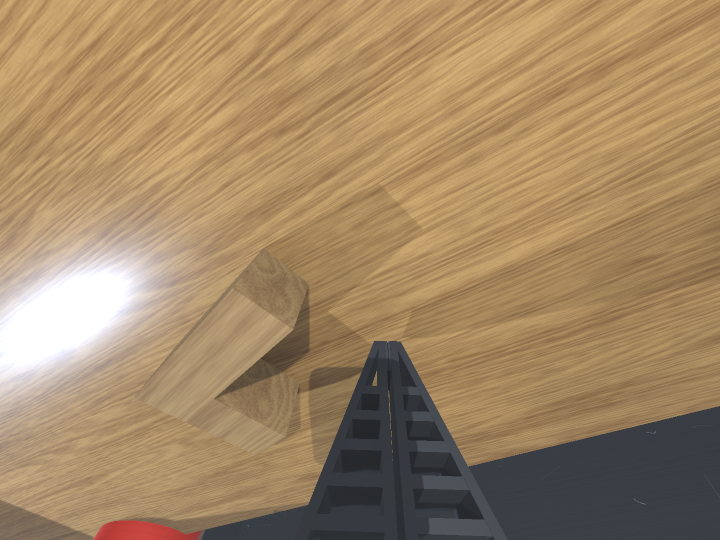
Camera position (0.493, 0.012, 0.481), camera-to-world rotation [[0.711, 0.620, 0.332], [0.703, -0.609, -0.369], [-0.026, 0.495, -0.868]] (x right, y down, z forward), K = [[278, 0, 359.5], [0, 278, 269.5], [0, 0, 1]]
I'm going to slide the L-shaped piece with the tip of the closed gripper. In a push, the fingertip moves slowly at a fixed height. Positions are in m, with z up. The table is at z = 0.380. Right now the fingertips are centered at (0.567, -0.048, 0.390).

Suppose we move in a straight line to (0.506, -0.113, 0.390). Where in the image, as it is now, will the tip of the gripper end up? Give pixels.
(195, 353)

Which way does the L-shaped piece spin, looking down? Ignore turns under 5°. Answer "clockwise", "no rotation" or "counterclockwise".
counterclockwise
